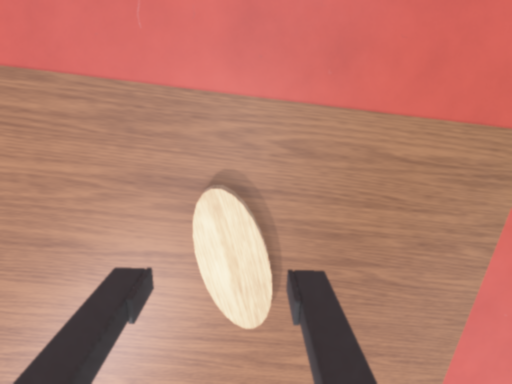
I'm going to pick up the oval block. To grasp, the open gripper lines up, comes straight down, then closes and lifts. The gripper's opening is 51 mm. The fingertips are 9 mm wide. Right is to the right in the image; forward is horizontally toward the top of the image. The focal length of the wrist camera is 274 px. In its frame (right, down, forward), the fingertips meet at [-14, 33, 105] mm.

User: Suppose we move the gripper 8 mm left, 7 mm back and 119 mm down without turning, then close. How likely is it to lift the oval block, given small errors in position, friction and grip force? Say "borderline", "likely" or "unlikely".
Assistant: borderline

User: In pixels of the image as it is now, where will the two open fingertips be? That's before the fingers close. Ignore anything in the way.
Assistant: [194, 201] and [257, 202]

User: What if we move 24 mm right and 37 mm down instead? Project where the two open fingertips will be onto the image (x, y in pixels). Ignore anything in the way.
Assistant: [225, 235] and [324, 237]

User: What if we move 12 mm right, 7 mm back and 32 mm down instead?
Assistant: [200, 252] and [301, 254]
